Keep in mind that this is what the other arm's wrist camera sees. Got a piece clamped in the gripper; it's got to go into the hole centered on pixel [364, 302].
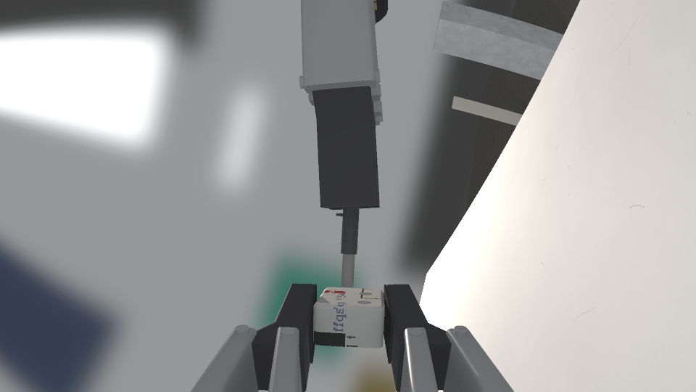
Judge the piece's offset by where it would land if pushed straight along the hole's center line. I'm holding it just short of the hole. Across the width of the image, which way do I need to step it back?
To the right.
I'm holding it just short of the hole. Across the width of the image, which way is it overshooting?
To the left.
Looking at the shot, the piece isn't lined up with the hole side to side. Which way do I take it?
Right
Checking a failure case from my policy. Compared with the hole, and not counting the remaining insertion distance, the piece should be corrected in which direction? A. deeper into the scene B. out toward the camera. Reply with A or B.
B
